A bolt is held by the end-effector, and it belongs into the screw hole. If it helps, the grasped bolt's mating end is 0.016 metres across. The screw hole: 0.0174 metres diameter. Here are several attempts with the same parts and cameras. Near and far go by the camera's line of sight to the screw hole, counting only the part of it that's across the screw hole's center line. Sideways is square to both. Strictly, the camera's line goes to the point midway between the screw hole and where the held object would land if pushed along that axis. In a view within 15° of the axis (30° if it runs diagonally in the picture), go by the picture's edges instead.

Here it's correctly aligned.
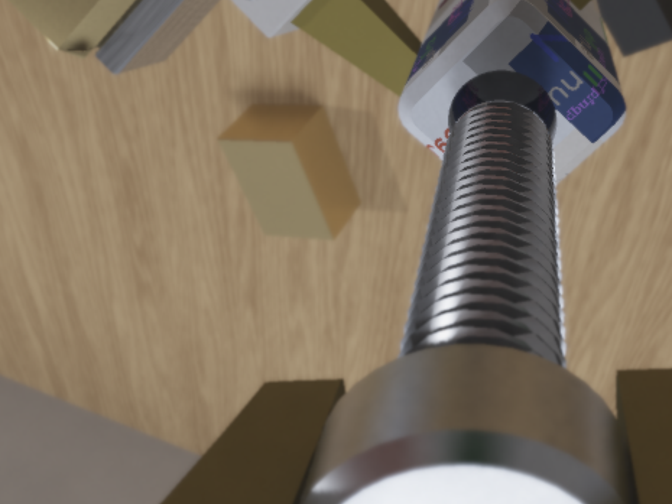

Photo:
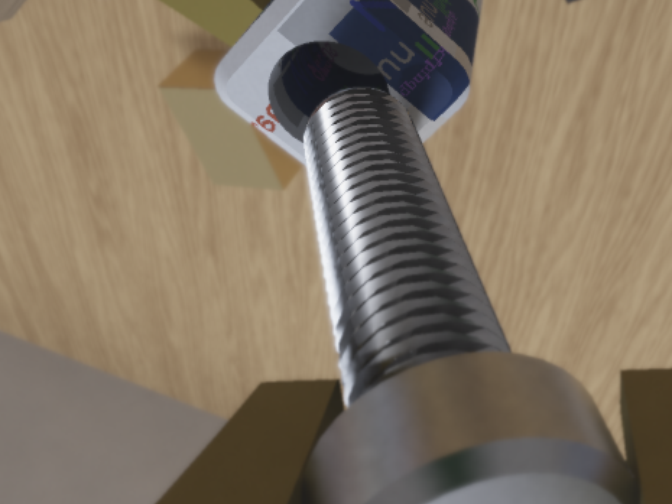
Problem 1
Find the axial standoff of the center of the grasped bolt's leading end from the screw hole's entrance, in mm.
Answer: 2.6 mm

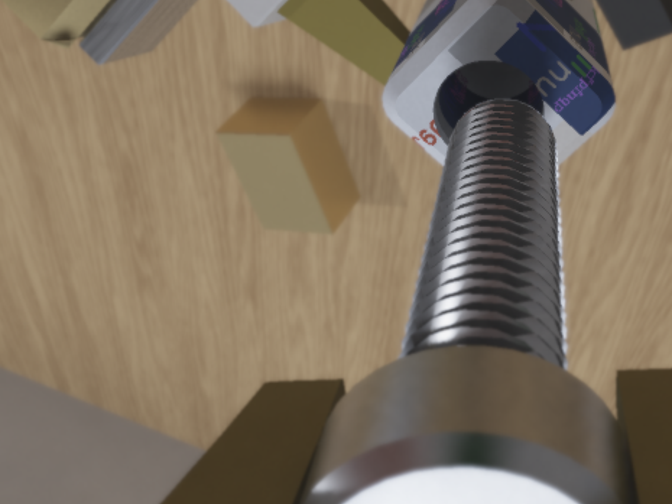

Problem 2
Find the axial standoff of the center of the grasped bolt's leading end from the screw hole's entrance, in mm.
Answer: 8.1 mm

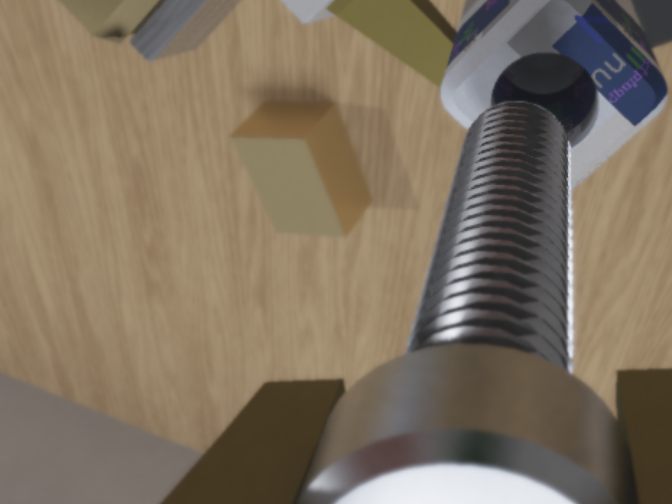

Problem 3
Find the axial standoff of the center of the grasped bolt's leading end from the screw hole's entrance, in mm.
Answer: 11.5 mm

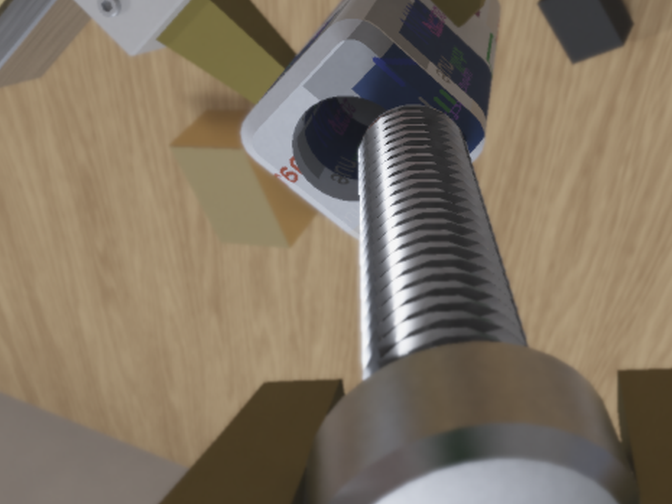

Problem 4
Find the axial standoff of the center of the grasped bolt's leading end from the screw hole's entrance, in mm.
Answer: 2.4 mm

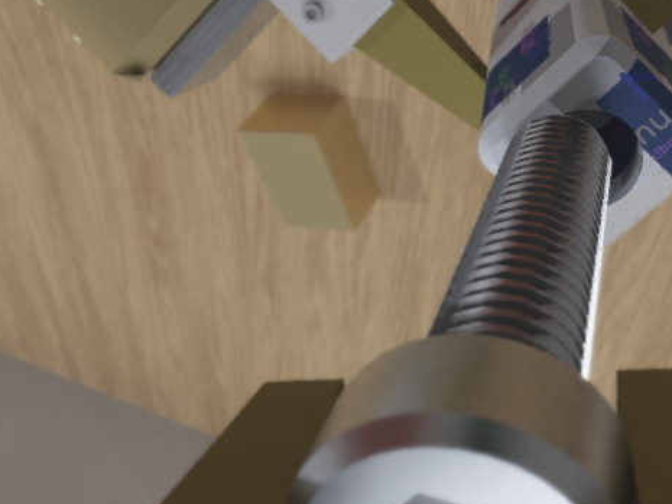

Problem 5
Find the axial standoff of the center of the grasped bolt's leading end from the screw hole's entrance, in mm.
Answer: 3.7 mm

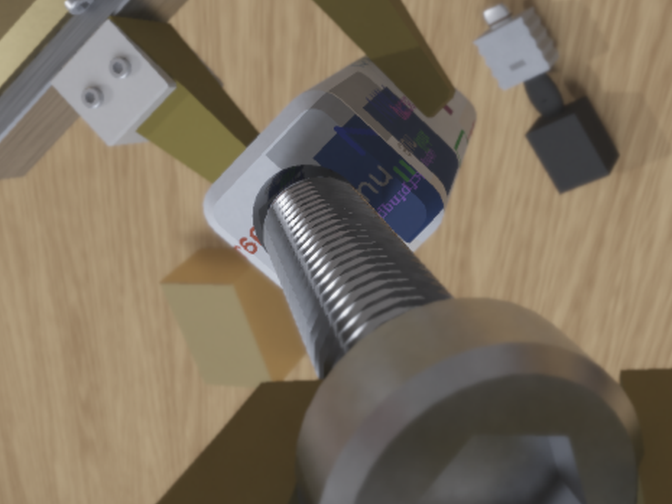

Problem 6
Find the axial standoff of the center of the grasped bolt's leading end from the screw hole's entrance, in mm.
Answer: 3.7 mm

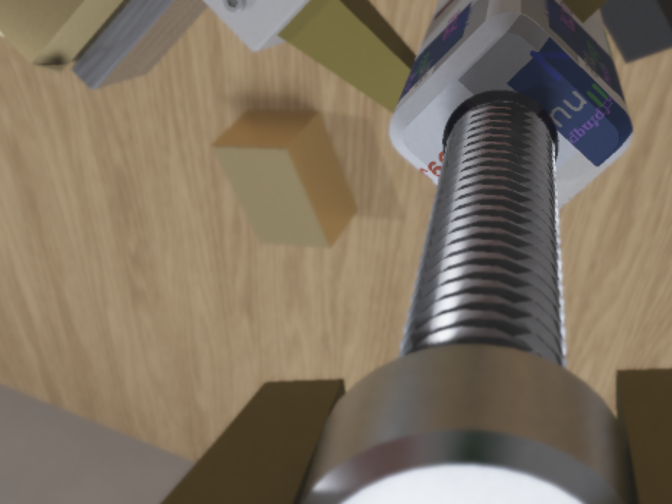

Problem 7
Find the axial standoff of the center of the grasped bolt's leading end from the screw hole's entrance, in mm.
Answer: 0.6 mm
